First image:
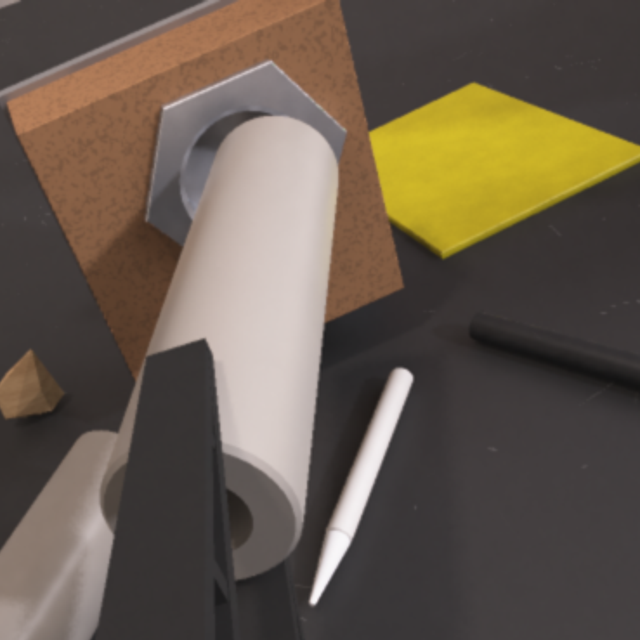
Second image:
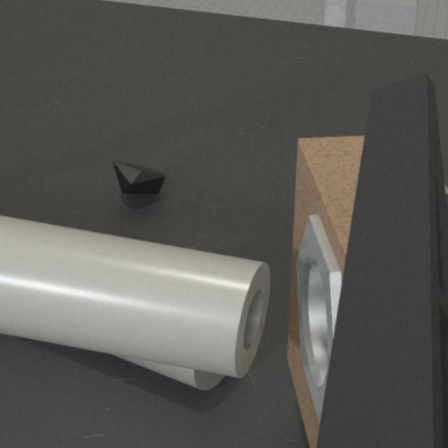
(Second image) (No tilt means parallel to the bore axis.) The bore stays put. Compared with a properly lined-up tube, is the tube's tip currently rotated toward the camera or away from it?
The tip is rotated 20° toward the camera.

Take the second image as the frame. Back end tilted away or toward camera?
away

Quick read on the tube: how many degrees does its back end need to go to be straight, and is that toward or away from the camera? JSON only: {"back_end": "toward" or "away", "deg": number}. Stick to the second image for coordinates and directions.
{"back_end": "toward", "deg": 20}

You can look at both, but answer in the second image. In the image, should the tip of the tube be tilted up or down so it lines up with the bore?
up

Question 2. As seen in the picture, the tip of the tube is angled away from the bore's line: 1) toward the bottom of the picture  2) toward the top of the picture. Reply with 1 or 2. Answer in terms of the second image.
1

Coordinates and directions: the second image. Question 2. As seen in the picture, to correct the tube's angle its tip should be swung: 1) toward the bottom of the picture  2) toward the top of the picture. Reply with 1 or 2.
2

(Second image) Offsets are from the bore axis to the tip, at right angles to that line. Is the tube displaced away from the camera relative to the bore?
No

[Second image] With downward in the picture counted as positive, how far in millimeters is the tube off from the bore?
-2 mm
